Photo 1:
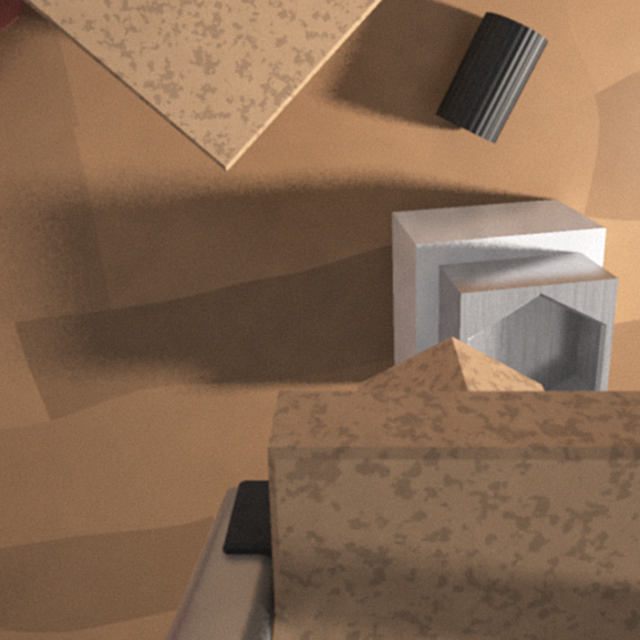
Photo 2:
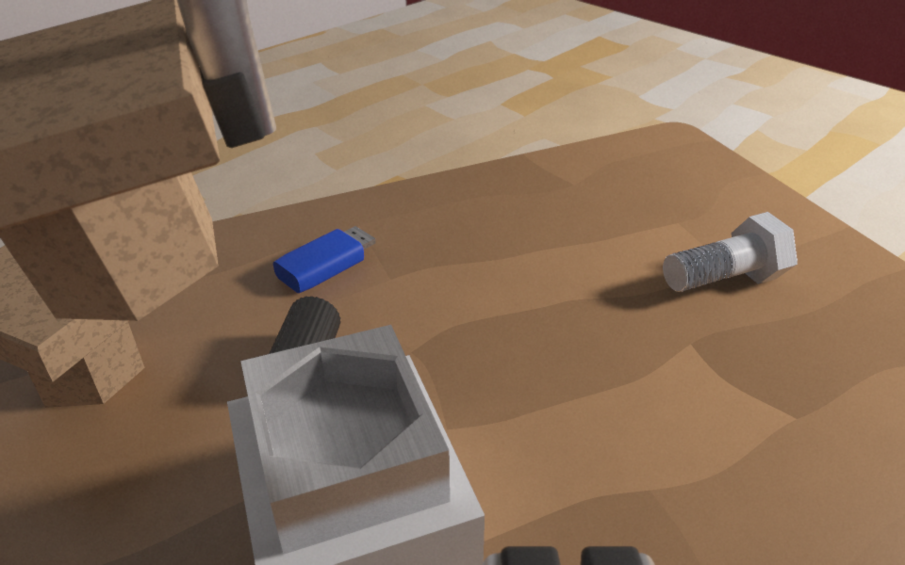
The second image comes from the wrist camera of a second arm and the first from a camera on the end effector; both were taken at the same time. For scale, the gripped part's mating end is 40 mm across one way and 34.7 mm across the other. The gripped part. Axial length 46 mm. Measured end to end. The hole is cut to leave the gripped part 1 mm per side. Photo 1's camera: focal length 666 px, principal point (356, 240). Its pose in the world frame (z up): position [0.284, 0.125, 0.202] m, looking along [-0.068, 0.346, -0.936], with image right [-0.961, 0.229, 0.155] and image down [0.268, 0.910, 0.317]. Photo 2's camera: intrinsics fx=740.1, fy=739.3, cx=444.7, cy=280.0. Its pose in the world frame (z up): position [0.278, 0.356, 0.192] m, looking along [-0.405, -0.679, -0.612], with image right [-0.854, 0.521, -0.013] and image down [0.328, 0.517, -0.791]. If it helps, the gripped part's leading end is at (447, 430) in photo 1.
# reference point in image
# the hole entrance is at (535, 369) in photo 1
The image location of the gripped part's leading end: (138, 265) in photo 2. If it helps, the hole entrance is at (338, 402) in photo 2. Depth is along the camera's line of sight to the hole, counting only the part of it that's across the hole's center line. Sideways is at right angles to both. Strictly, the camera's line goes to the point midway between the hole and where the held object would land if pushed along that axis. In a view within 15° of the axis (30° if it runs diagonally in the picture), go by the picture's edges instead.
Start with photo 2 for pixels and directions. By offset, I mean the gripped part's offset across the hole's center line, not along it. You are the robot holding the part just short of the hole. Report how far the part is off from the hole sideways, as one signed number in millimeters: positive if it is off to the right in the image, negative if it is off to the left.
-37.1 mm

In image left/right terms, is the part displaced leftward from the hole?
Yes

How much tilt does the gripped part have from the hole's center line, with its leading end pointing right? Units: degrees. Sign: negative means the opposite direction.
9

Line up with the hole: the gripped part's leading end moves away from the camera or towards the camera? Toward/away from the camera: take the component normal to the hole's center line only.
towards

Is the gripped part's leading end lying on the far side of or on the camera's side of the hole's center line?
far side

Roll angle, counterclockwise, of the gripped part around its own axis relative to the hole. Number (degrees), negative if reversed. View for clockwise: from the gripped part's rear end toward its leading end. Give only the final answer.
-2

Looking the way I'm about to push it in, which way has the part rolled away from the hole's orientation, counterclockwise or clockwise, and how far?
Clockwise, 2°.
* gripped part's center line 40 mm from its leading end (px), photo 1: (485, 601)
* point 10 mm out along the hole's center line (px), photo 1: (551, 388)
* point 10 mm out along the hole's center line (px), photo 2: (334, 374)
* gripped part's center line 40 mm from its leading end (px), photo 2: (47, 102)
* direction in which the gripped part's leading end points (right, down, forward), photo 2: [0.16, 0.75, 0.64]
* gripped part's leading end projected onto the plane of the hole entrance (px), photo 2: (182, 398)
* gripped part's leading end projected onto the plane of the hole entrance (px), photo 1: (399, 331)

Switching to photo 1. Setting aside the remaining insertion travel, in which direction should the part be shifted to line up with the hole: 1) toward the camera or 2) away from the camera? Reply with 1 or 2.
2

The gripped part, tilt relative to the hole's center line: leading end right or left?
right

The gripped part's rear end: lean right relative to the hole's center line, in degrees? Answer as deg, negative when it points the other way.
-7
